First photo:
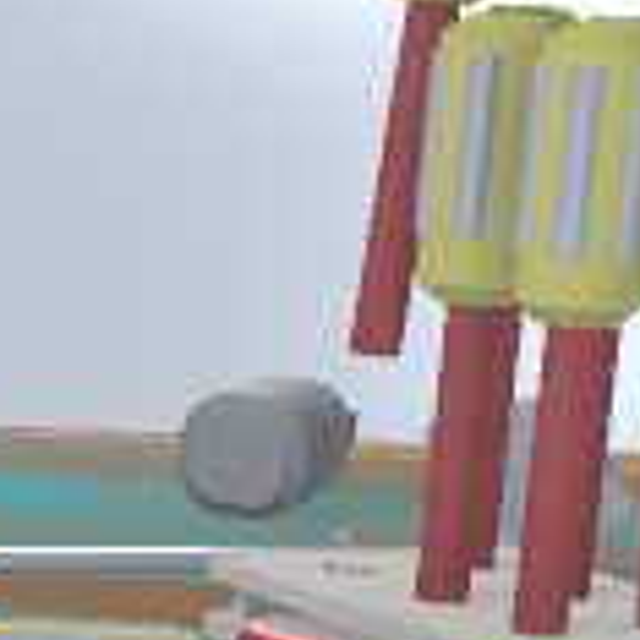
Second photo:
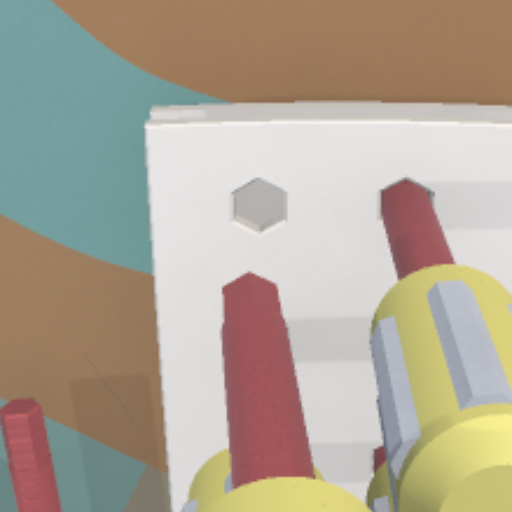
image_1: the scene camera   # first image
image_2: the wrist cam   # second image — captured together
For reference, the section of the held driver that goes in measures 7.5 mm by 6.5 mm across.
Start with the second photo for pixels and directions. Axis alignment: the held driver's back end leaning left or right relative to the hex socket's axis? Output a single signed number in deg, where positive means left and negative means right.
-4
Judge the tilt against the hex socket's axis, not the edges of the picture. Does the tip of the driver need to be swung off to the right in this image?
Yes.
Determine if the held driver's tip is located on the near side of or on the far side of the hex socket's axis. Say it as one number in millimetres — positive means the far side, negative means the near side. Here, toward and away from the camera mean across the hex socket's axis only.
1
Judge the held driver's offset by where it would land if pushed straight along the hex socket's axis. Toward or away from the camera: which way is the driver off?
Away from the camera
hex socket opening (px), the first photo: (350, 568)
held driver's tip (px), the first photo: (373, 355)
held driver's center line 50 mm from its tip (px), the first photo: (431, 18)
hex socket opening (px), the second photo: (258, 207)
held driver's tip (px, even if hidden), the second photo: (249, 298)
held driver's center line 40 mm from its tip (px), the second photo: (271, 467)
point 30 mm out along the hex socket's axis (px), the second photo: (255, 281)
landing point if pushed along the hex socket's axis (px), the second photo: (254, 214)
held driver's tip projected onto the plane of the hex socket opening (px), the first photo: (351, 570)
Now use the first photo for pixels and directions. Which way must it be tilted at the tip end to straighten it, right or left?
right
